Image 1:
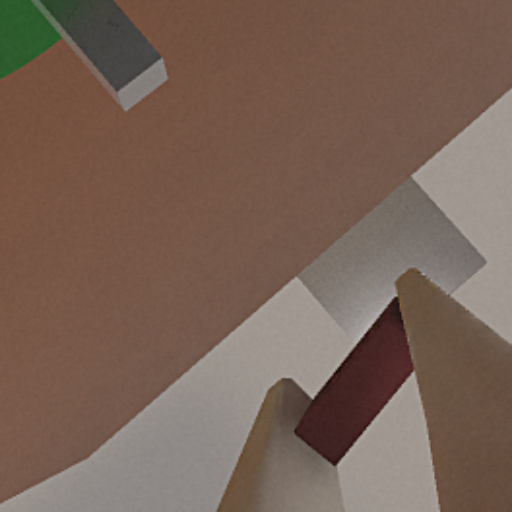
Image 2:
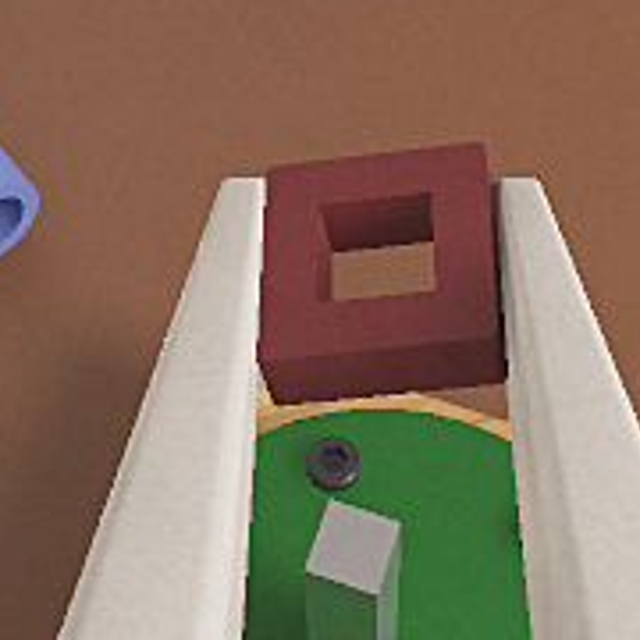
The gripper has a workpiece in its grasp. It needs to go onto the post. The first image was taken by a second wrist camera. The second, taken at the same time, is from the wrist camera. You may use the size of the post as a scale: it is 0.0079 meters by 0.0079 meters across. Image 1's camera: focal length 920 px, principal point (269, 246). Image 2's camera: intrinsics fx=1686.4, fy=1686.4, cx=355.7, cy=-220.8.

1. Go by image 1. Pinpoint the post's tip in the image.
(143, 85)

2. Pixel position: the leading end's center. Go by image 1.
(347, 359)

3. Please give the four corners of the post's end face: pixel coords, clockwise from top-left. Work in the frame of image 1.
(116, 92), (162, 57), (168, 79), (125, 112)

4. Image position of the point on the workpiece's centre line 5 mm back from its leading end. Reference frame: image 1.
(377, 383)

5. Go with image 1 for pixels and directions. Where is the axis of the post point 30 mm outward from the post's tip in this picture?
(281, 246)

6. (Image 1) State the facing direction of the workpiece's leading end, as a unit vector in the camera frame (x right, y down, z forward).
[-0.78, -0.62, 0.11]

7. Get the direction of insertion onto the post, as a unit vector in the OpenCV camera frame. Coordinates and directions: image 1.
[-0.64, -0.75, 0.14]

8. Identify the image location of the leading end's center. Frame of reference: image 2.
(388, 294)

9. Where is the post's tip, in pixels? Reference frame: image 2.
(353, 546)

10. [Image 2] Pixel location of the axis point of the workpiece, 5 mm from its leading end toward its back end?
(378, 258)

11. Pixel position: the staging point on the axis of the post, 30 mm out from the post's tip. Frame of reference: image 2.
(352, 399)

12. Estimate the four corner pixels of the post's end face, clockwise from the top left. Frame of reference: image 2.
(330, 498), (400, 522), (377, 595), (304, 570)

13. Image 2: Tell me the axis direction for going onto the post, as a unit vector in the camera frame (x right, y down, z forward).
[0.00, 0.75, 0.66]

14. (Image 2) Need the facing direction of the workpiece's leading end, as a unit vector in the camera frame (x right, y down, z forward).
[0.18, 0.78, 0.59]

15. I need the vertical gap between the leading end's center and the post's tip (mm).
47 mm

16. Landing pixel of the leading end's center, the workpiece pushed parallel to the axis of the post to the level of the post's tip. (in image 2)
(382, 544)

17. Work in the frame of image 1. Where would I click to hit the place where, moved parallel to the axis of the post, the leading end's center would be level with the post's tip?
(128, 100)

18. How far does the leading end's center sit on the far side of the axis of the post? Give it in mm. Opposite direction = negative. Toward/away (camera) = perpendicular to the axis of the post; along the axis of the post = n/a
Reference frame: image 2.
0

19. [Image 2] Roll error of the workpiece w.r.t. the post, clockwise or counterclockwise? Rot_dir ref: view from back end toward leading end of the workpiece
Counterclockwise

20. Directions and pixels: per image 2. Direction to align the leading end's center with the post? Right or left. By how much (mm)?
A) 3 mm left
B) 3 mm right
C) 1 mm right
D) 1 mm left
A

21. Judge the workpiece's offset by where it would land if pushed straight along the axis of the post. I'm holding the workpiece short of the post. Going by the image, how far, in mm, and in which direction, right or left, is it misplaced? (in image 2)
3 mm, right

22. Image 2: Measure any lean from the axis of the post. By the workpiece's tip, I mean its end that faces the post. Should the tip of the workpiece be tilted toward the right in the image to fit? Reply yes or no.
no

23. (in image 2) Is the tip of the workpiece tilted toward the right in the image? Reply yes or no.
yes

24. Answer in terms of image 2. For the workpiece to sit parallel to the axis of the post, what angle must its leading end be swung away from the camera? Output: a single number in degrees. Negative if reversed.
4

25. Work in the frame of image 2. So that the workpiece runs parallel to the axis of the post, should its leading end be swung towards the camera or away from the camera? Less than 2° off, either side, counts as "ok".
Away

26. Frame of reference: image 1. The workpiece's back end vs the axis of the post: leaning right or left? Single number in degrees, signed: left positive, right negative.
-11

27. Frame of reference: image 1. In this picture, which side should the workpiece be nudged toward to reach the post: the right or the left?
It should be nudged toward the right.

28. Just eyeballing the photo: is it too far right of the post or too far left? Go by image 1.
It's too far left.
